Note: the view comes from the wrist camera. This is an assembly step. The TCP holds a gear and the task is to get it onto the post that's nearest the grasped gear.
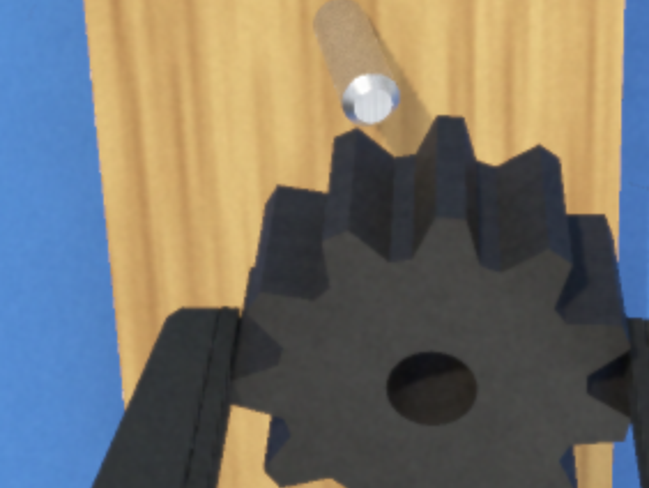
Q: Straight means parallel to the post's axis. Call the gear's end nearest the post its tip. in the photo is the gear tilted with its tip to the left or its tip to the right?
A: right

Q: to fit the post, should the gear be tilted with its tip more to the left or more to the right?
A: left

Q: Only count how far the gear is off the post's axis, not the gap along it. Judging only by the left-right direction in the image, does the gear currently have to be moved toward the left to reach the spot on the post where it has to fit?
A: No

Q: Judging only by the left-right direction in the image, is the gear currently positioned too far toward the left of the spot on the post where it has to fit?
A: Yes

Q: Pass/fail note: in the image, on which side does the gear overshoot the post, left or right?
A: Left

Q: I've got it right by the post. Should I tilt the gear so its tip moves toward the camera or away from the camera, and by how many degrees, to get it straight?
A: Tip toward the camera, 5°

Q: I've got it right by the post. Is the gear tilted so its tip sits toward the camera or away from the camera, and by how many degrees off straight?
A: Tip away from the camera, 5°

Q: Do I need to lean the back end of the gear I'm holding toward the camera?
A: No.
